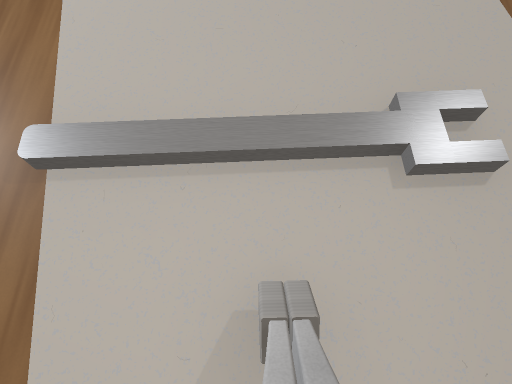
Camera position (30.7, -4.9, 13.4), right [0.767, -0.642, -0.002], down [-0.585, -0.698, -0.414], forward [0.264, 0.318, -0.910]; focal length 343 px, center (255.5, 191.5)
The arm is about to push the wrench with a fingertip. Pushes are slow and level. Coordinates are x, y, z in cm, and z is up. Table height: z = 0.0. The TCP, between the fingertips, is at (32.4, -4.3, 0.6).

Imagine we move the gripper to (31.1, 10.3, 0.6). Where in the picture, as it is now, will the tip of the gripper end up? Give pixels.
(61, 78)

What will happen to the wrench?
It slides, and turns clockwise by about 20° (seen from above).
